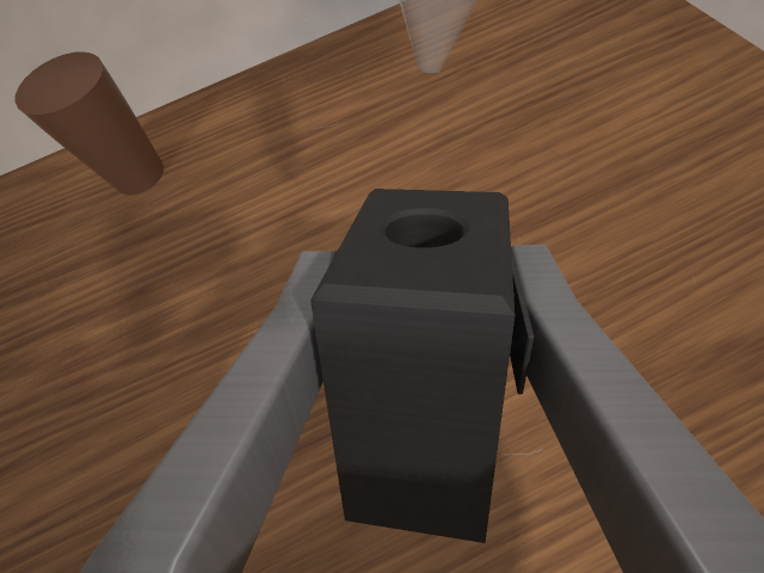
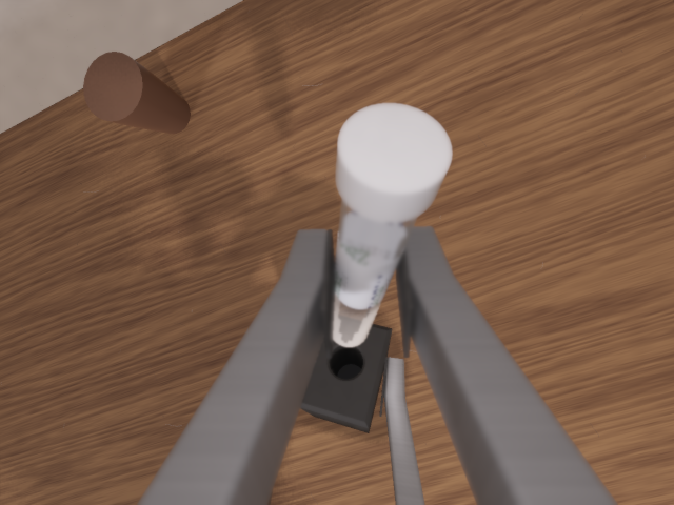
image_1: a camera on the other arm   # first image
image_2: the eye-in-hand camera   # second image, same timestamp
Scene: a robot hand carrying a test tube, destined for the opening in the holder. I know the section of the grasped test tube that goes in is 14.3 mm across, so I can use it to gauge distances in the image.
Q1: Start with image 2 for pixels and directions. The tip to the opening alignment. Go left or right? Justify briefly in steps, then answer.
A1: Tip at [346, 336], opening at [346, 361]
Gap along the axis ≈ 26.3 mm
Pushed straight in, it lands at [349, 351]
Its miss has a component of 3.5 px right
Scale that way ≈ 2.29 px/mm
Offset = 3.5 / 2.29 = 1.5 mm
=> left
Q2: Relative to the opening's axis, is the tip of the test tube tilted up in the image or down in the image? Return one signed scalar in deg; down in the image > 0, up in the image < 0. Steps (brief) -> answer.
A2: Tip at [346, 336]
50 mm back along its center line: [358, 289]
If it were straight, that would be at [337, 293]
The difference has a component of 3.4 px up in the image
At about 3.42 px/mm, that's 3.4 / 3.42 = 1.0 mm
Its back end leans asin(1.0 / 50) = 1° that way, so its tip points down in the image
=> 1
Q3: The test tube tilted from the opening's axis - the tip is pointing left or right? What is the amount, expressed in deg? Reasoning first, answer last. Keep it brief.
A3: Tip at [346, 336]
50 mm back along its center line: [358, 289]
If it were straight, that would be at [337, 293]
The difference has a component of 21.0 px right
At about 3.62 px/mm, that's 21.0 / 3.62 = 5.8 mm
Its back end leans asin(5.8 / 50) = 7° that way, so its tip points left
=> left, 7°
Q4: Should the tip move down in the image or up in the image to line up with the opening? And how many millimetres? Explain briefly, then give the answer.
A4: Tip at [346, 336], opening at [346, 361]
Gap along the axis ≈ 26.3 mm
Pushed straight in, it lands at [349, 351]
Its miss has a component of 10.1 px up in the image
Scale that way ≈ 2.31 px/mm
Offset = 10.1 / 2.31 = 4.4 mm
=> down, 4.4 mm
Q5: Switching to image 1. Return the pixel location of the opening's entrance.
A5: [424, 226]
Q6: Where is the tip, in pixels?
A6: [429, 71]
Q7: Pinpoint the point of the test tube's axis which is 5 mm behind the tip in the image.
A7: [432, 37]
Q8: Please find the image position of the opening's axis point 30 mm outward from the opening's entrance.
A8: [424, 50]
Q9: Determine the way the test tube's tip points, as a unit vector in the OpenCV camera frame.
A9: [-0.07, 0.85, 0.52]
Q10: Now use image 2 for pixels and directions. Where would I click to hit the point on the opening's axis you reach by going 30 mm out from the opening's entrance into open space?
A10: [342, 345]
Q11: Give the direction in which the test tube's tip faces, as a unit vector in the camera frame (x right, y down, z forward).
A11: [-0.05, 0.44, 0.90]
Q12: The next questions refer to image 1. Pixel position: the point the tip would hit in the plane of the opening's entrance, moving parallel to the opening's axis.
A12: [428, 216]
